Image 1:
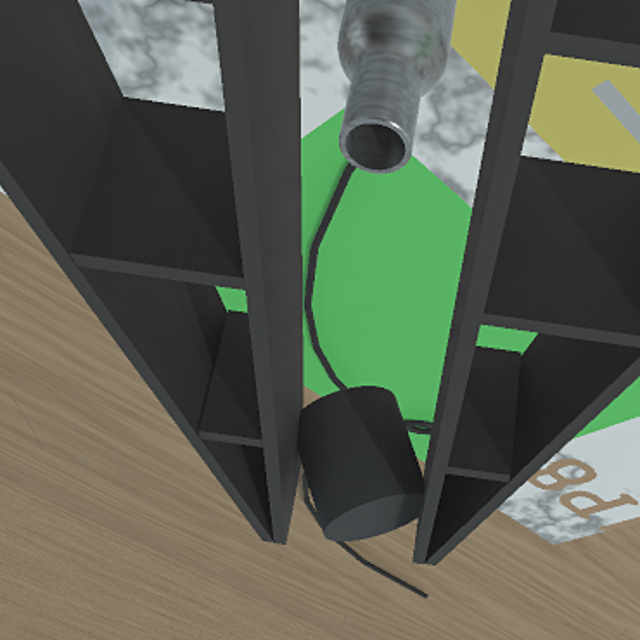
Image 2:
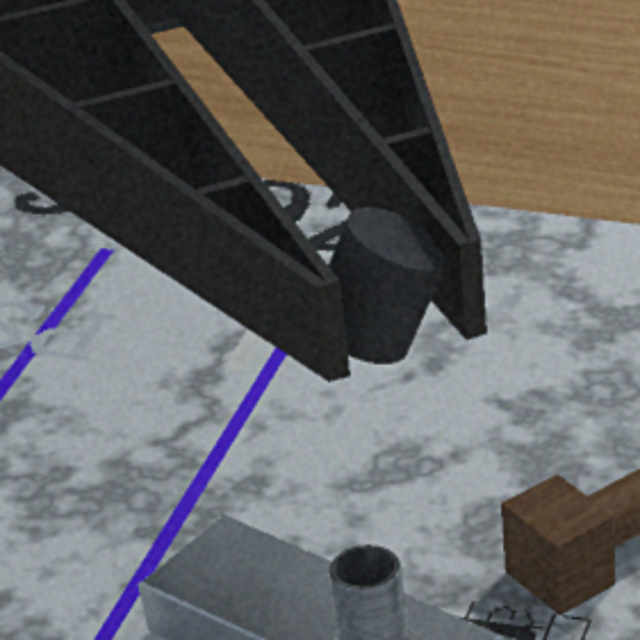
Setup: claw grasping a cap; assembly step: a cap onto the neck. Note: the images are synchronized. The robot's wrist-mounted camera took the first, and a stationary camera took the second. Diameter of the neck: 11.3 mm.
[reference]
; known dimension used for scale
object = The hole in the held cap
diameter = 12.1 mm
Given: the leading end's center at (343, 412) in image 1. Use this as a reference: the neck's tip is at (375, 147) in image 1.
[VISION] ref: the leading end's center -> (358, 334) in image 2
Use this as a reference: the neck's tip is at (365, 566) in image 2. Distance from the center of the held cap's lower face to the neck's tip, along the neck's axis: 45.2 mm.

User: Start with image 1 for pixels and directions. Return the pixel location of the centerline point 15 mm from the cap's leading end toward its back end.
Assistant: (375, 511)
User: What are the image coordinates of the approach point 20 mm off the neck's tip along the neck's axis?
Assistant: (356, 248)
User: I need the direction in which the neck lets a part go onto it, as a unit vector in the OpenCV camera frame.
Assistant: [0.12, -0.88, 0.46]
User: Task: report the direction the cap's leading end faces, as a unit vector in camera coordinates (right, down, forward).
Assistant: [-0.31, -0.90, 0.31]
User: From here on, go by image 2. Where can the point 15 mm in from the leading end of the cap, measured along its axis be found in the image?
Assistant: (395, 244)
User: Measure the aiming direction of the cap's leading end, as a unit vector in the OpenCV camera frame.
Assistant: [-0.42, 0.71, 0.56]
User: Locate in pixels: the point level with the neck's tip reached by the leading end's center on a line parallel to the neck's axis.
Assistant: (386, 577)
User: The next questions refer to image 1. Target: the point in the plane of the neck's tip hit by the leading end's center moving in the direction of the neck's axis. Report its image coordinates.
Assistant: (385, 168)
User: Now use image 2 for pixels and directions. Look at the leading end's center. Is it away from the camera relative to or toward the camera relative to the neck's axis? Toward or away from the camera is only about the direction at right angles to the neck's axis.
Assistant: toward
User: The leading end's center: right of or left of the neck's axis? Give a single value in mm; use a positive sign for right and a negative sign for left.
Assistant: 3
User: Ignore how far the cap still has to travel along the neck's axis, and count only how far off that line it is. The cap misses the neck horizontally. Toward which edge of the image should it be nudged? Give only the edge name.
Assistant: left
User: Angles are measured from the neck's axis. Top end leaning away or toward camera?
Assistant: away
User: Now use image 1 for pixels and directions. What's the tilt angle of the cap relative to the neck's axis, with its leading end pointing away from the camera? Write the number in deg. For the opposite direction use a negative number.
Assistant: -5
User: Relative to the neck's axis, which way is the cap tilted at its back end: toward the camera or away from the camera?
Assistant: away
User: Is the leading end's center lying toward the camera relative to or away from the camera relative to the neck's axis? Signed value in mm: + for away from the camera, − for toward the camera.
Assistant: 4
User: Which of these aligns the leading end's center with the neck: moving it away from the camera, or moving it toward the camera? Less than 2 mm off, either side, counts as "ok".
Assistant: toward
